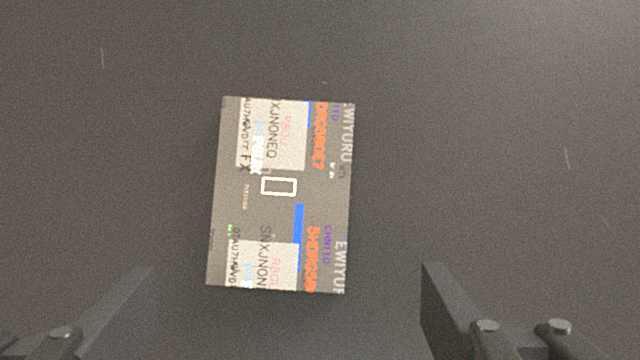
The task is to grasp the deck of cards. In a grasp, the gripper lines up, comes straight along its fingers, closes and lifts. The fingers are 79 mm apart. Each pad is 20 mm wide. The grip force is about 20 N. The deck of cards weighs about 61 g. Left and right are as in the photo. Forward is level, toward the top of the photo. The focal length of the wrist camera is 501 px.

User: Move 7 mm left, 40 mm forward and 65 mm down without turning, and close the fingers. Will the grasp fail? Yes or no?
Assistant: No

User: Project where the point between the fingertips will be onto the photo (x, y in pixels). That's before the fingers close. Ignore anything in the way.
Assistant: (283, 186)
